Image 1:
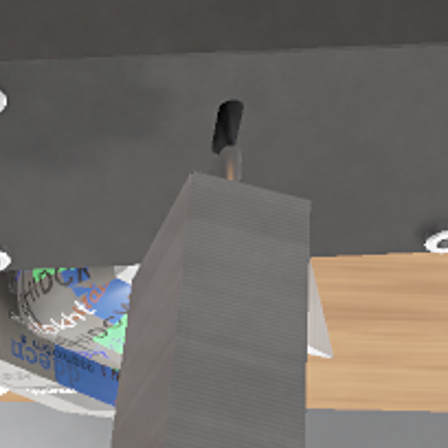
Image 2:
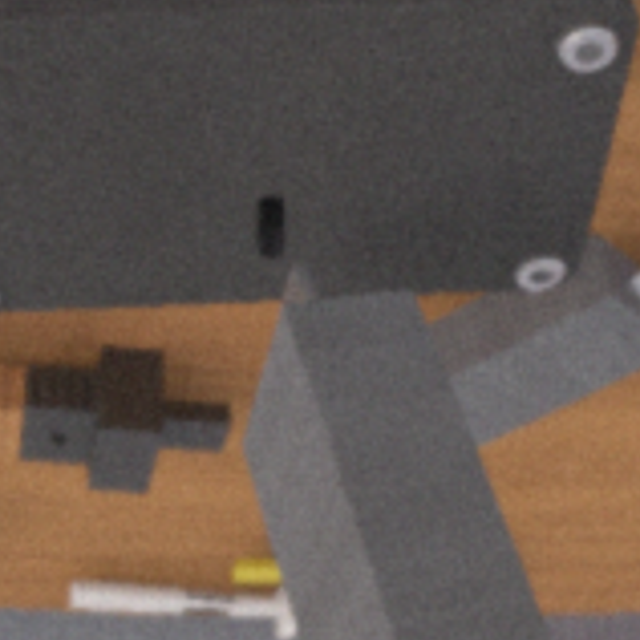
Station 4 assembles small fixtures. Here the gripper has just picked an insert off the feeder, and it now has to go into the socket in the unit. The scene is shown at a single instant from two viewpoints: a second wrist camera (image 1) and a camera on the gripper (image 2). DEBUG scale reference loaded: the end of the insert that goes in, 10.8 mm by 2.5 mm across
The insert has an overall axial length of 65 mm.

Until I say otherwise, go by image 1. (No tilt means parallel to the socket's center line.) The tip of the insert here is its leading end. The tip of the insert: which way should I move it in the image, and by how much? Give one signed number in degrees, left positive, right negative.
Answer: 12.2°
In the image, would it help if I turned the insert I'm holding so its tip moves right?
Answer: No
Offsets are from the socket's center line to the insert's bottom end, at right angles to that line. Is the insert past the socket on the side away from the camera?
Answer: No
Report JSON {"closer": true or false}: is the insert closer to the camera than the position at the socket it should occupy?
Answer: {"closer": true}
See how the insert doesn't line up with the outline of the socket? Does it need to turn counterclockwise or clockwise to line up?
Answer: counterclockwise
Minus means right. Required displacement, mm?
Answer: -1.8 mm
